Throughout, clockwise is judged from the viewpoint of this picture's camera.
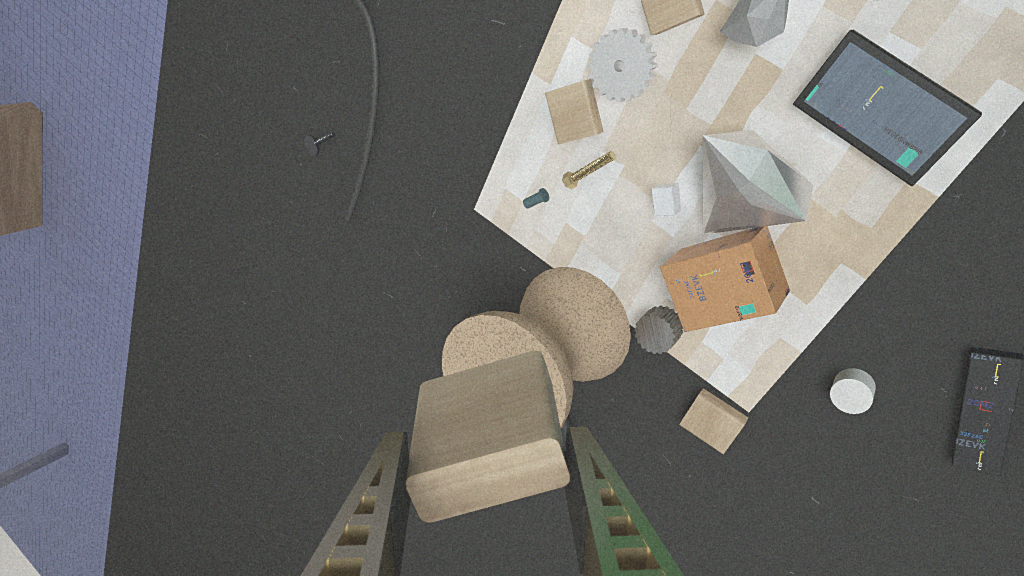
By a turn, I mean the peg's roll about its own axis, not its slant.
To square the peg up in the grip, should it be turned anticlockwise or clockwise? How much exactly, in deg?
clockwise, 17 degrees
